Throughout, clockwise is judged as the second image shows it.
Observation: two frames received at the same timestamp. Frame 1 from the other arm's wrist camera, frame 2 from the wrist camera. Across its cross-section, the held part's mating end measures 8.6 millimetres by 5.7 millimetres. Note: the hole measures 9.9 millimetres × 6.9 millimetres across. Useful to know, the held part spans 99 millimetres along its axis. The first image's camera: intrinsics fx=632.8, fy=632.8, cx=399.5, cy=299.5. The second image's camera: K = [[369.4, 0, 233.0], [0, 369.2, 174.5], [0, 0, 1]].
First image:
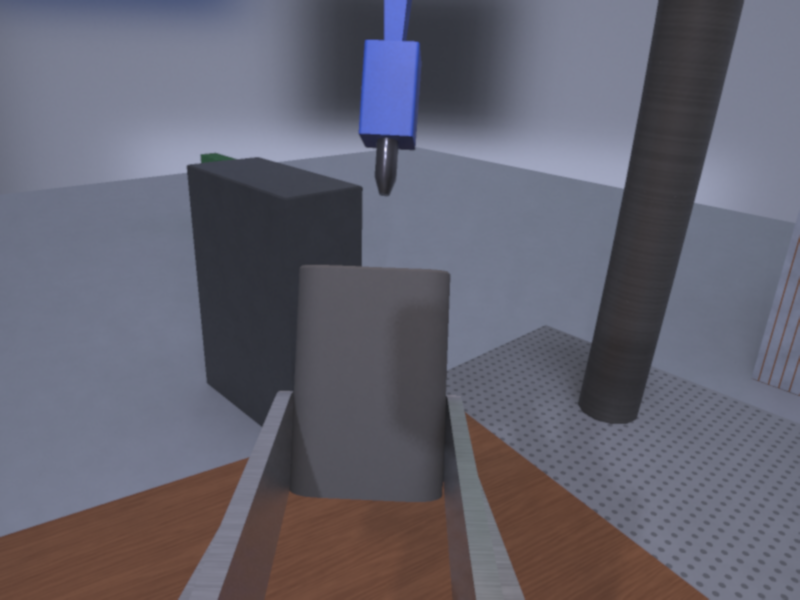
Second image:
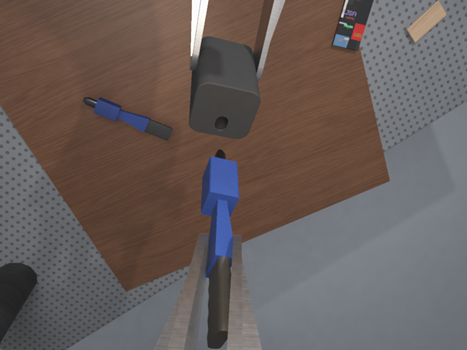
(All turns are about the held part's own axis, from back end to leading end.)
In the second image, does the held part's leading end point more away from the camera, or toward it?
away

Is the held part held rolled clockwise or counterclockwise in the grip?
clockwise

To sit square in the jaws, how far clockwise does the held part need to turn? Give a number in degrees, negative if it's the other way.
-16.9
